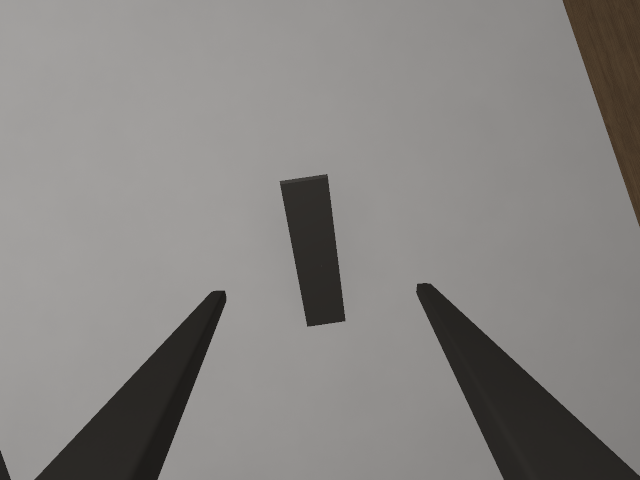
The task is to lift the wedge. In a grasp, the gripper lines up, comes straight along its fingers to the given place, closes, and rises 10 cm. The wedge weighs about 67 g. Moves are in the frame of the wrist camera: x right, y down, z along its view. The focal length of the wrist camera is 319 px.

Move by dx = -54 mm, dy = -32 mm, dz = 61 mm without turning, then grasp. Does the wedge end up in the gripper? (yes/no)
no
